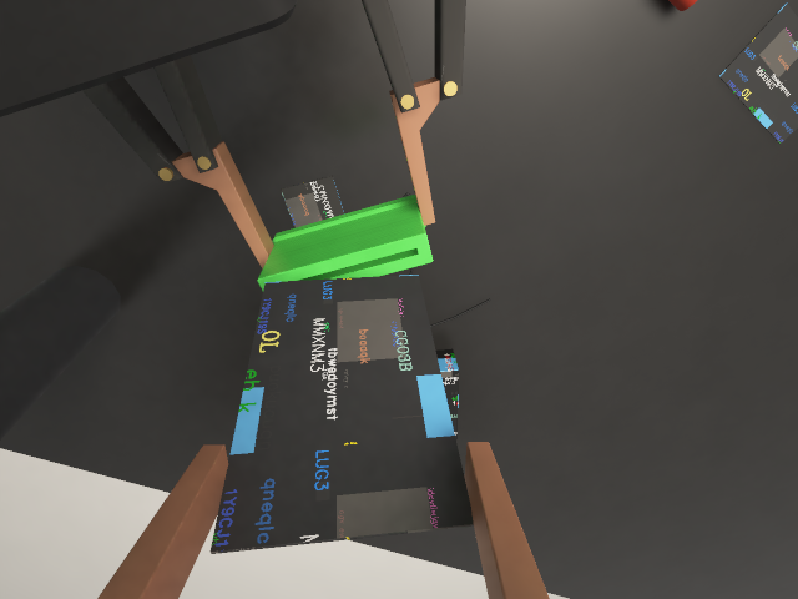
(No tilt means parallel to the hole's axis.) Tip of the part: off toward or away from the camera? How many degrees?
Toward, 10.1°
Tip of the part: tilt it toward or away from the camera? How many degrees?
Away, 10.1°
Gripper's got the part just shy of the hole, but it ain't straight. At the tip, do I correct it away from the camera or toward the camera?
Away
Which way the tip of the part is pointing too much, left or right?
It points too much to the left.
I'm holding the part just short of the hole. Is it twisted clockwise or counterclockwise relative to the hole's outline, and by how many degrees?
Clockwise, 15.2 degrees.
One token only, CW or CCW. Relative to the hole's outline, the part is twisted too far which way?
CW
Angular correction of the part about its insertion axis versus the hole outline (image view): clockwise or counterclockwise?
counterclockwise
